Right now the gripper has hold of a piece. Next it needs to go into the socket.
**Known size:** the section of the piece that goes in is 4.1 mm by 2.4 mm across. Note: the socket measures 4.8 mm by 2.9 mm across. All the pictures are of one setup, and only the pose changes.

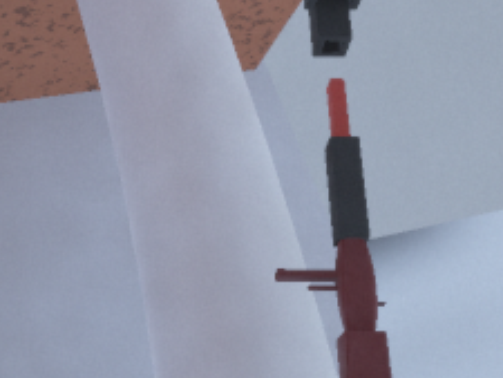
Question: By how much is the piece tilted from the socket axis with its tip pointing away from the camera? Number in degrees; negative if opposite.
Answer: 0

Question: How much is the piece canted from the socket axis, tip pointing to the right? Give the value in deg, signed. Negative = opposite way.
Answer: 0
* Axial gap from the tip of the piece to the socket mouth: 6 mm

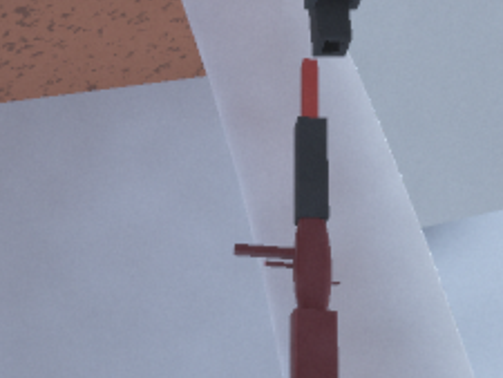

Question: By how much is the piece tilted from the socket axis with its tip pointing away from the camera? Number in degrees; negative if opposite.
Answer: -2

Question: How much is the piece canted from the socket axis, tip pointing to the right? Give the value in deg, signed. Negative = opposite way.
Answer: 4
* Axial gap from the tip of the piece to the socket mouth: 4 mm

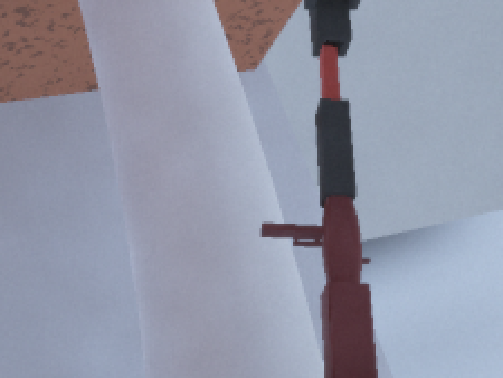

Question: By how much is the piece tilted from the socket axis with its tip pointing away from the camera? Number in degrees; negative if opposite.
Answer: 5

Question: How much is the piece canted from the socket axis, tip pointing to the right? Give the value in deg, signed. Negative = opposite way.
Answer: 1
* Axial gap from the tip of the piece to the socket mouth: 1 mm

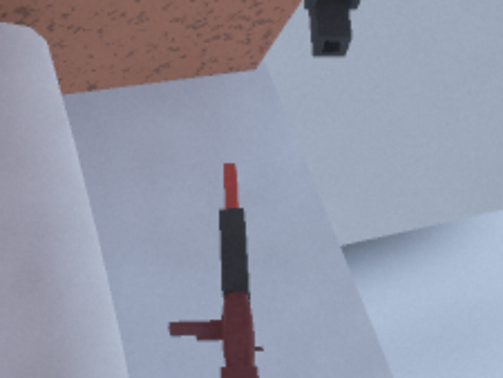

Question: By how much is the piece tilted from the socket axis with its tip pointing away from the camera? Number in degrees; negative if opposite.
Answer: 15

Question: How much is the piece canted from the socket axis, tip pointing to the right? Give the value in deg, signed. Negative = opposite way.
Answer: -2
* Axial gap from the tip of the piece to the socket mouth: 11 mm

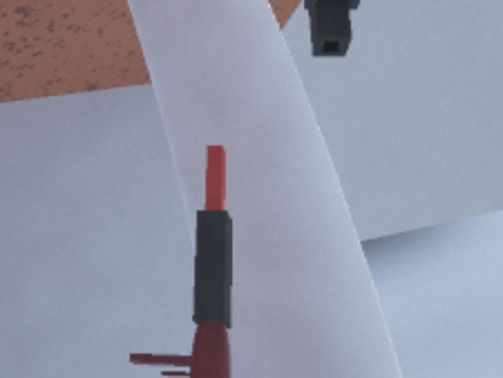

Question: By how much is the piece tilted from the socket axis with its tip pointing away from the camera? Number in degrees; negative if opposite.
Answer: -1

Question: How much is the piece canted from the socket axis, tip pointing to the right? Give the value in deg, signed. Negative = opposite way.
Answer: 3
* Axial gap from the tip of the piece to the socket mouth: 18 mm

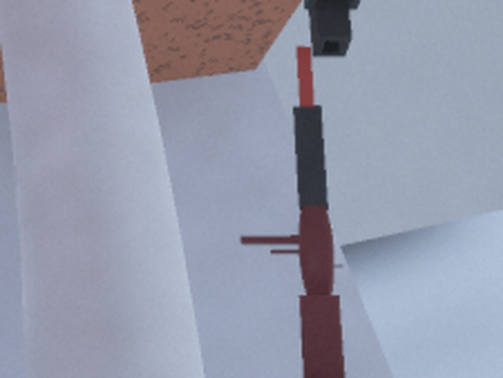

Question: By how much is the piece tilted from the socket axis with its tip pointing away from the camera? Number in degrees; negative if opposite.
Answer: -9

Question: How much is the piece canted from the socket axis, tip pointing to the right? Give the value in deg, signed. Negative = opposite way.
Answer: 1
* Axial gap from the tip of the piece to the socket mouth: 0 mm

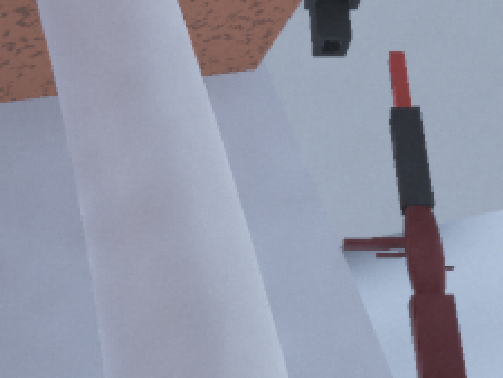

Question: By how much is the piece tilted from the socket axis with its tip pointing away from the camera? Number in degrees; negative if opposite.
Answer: 0

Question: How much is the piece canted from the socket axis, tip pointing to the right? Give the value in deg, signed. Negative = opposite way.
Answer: 0
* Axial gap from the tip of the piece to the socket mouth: 1 mm

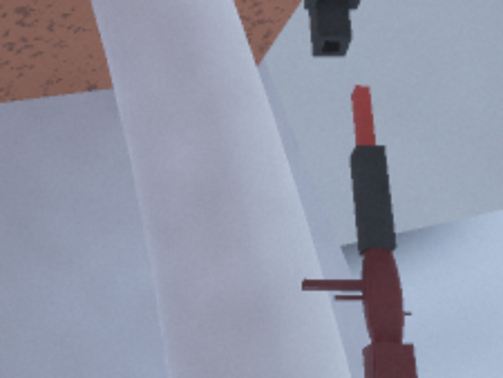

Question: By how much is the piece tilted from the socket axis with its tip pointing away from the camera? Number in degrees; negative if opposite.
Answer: -2

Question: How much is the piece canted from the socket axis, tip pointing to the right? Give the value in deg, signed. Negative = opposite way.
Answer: 1
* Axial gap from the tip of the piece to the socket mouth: 7 mm
